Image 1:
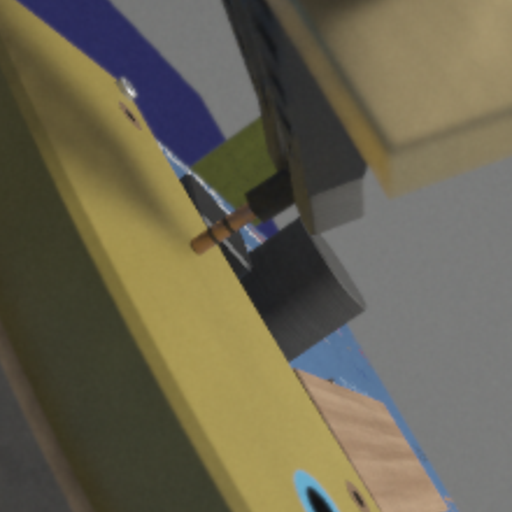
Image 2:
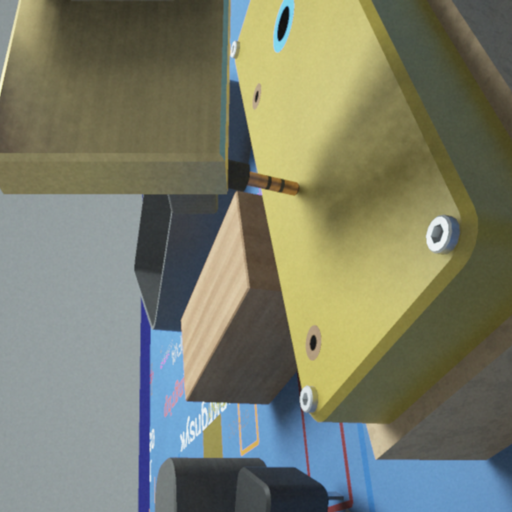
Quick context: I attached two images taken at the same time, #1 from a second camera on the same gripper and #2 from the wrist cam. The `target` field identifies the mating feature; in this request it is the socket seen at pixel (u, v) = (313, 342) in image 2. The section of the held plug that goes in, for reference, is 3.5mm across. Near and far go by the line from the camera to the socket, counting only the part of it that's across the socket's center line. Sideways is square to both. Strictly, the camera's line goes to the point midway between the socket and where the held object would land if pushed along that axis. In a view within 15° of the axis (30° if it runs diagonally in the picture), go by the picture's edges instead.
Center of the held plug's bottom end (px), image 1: (193, 248)
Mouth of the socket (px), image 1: (130, 115)
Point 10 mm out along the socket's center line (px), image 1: (165, 88)
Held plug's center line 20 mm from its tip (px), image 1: (282, 190)
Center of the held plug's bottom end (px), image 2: (297, 189)
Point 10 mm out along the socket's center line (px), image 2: (272, 339)
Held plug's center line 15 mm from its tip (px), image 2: (241, 177)
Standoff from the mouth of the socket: 0.2 mm
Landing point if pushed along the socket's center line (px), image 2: (298, 189)
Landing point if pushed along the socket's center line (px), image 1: (193, 249)
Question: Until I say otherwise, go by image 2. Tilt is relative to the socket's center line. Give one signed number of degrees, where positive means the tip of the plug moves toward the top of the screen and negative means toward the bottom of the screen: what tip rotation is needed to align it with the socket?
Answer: 3
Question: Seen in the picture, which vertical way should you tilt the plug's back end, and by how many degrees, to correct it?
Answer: Down, 3°
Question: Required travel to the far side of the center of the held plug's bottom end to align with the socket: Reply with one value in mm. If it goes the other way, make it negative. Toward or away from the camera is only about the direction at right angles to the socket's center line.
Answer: -21.6
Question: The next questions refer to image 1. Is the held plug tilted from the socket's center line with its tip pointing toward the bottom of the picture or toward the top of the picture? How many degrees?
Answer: Up, 2°
